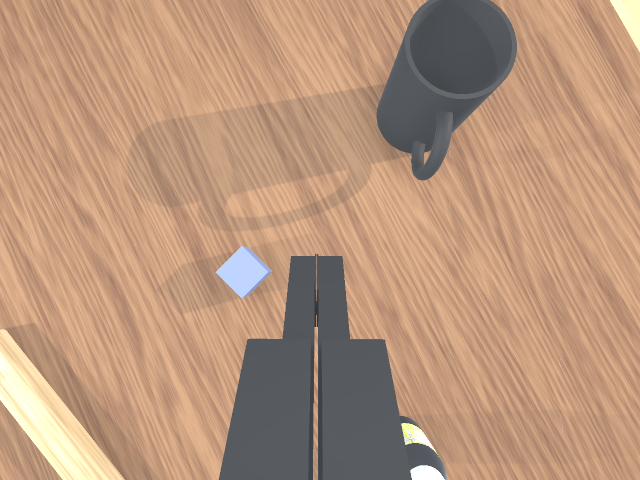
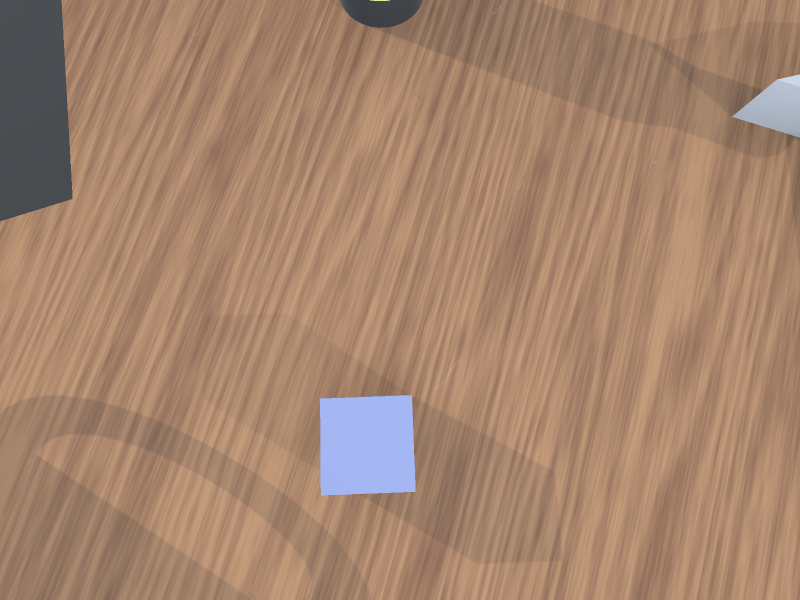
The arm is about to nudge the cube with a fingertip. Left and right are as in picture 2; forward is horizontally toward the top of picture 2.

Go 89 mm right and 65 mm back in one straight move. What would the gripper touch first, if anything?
Nothing
